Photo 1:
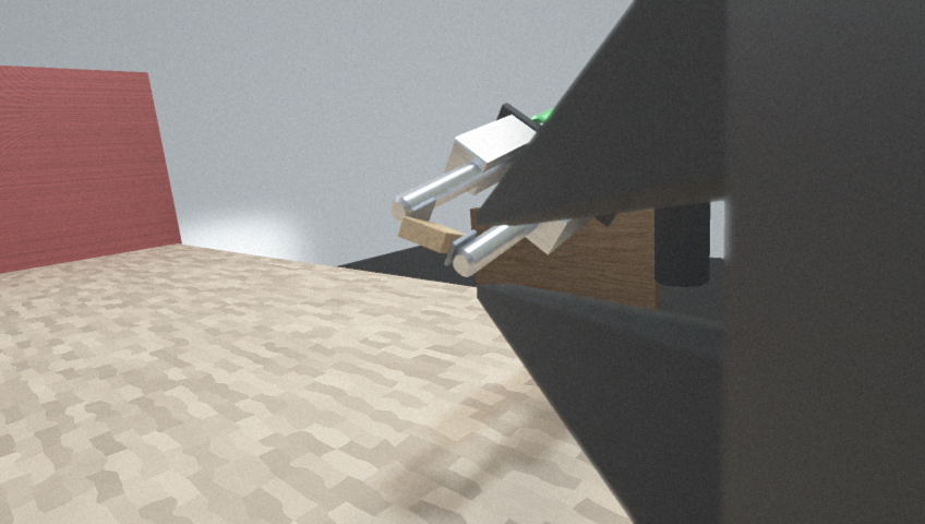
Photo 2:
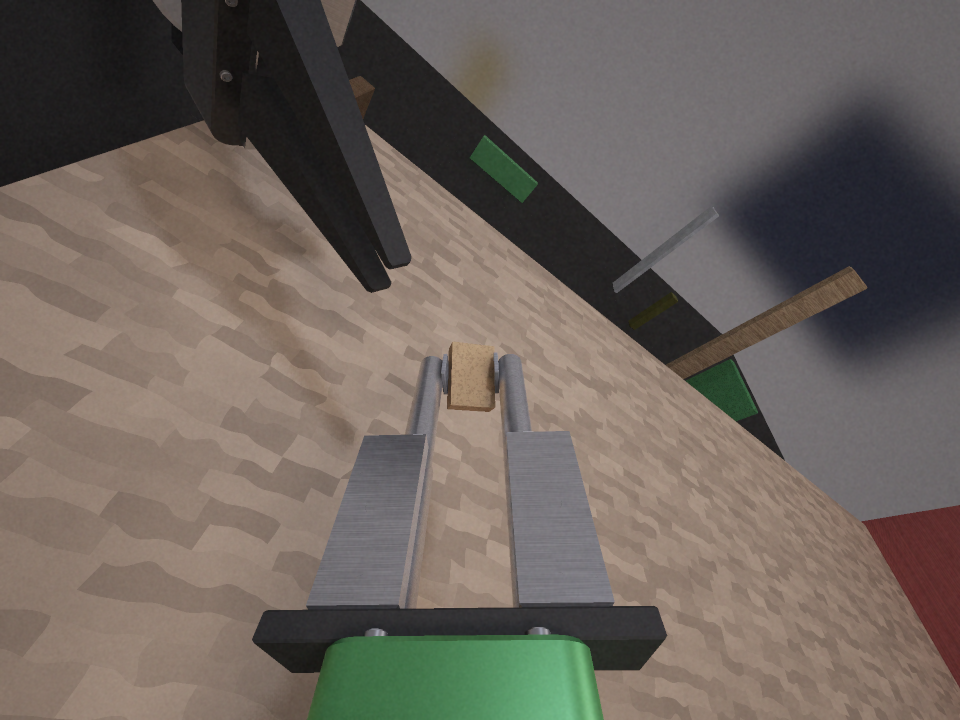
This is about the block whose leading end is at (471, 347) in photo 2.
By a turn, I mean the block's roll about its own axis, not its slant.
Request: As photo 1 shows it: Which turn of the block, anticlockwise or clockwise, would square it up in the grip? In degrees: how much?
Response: 18 degrees clockwise
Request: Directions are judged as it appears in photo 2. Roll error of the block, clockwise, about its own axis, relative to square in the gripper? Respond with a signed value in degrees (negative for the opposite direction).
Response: 18
